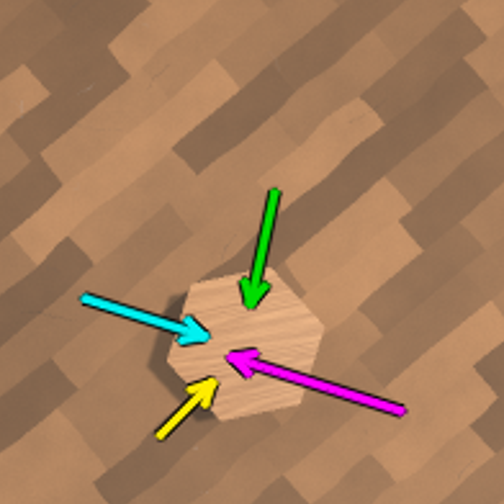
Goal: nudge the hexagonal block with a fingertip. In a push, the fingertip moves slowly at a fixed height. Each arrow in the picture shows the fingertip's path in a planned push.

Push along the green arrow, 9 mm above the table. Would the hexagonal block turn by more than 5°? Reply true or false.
false
